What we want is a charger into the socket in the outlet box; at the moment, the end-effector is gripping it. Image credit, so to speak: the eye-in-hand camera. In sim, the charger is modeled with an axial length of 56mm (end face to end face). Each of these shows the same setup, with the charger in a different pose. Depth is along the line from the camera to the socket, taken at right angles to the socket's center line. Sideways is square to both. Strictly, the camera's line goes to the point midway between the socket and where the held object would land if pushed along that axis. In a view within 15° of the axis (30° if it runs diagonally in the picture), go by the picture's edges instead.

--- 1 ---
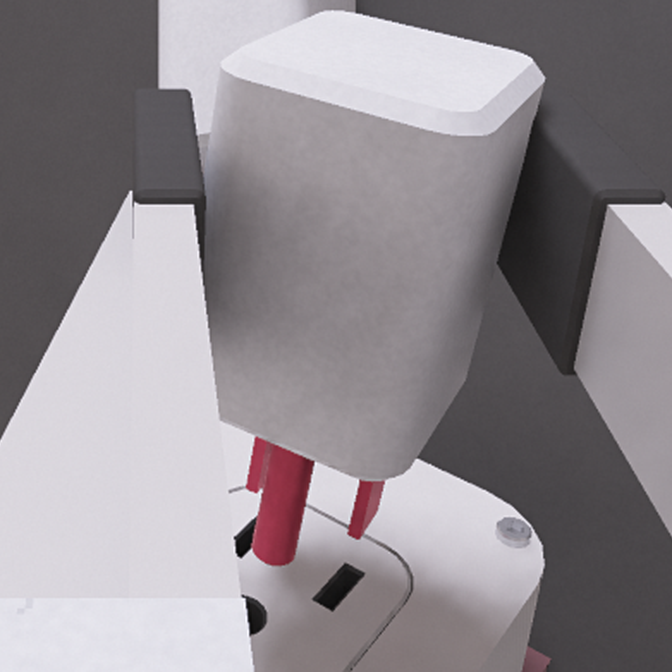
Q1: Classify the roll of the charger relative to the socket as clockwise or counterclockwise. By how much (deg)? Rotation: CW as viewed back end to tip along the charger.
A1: counterclockwise, 9°
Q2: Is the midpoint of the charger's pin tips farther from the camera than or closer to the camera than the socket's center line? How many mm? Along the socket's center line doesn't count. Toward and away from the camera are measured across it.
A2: closer, 0.5 mm
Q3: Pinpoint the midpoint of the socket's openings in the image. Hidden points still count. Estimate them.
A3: (269,585)

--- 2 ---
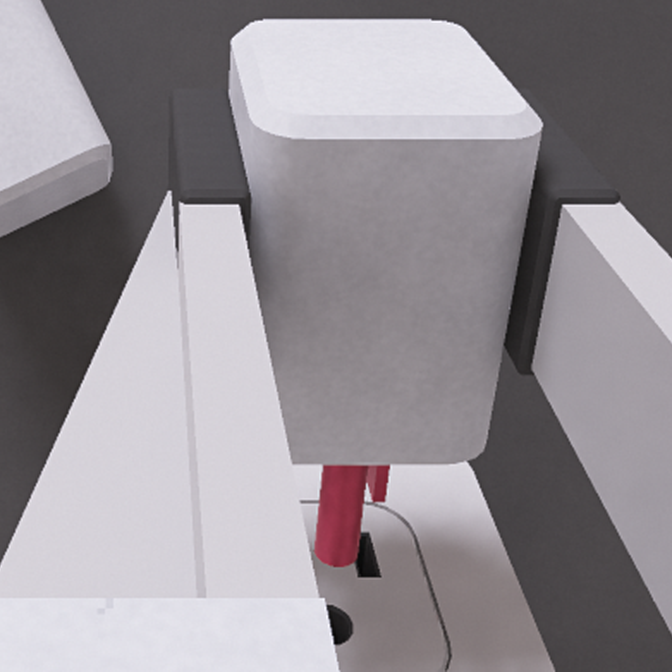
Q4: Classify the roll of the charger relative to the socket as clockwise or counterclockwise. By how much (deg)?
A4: 0°
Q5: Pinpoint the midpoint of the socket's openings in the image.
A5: (318,585)

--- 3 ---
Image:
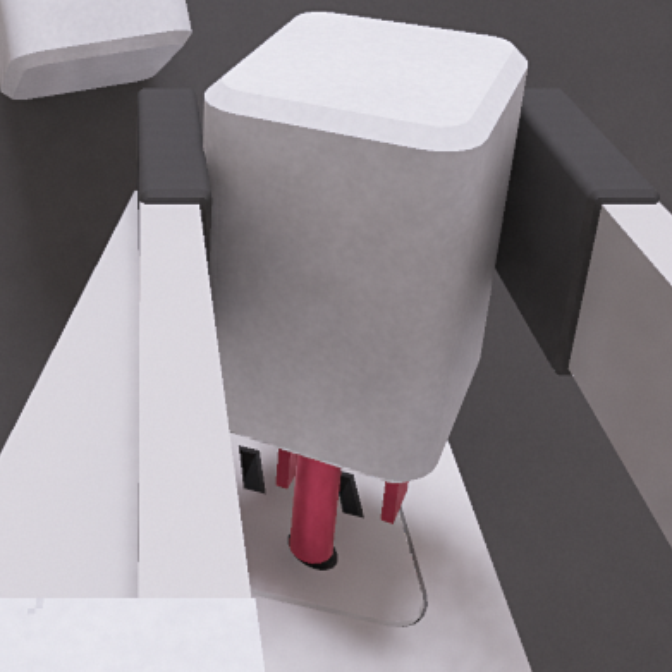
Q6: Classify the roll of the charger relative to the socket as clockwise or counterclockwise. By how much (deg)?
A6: clockwise, 27°
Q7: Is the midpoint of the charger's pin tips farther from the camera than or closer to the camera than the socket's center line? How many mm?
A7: closer, 2.6 mm
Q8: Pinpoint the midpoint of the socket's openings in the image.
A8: (305,511)

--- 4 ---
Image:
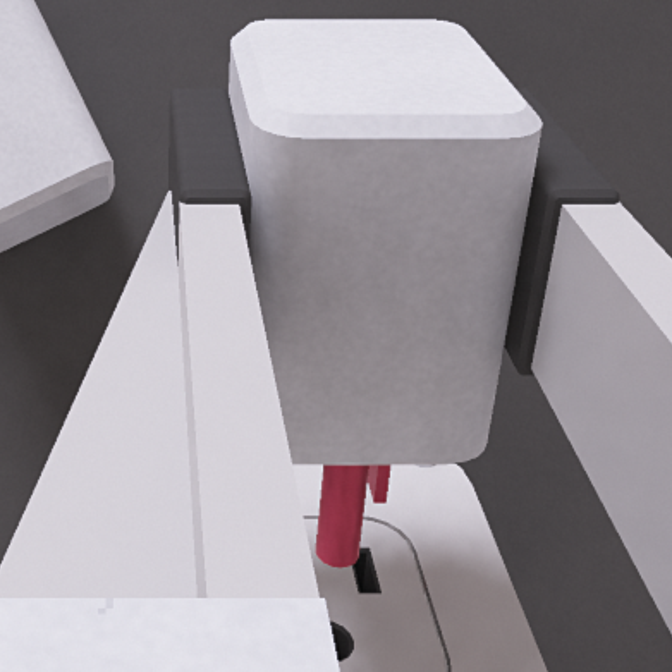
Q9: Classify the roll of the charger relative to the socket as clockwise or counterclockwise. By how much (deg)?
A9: 0°
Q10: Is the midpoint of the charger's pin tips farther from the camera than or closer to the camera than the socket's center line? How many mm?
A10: 0.0 mm
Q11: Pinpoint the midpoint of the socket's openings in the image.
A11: (319,601)

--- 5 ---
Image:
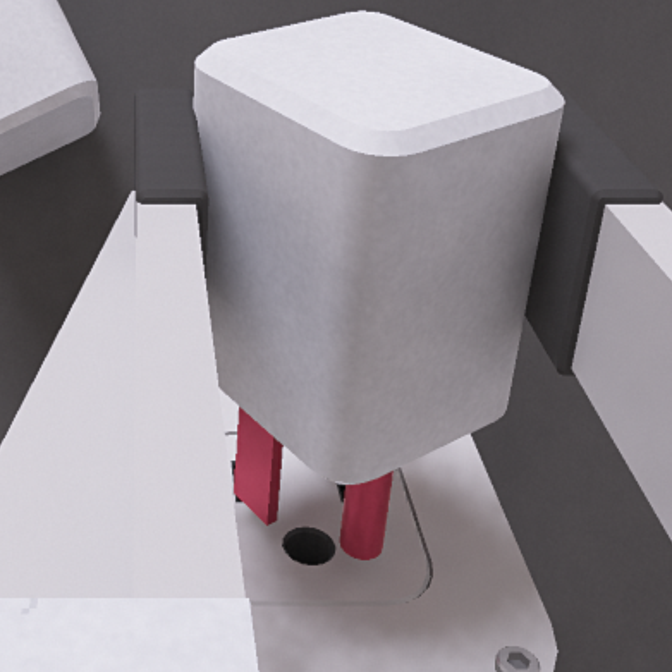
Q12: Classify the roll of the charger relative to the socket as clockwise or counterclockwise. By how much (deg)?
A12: counterclockwise, 32°
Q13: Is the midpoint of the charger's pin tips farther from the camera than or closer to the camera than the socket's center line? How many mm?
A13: closer, 3.3 mm
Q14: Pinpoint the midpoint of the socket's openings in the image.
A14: (301,510)
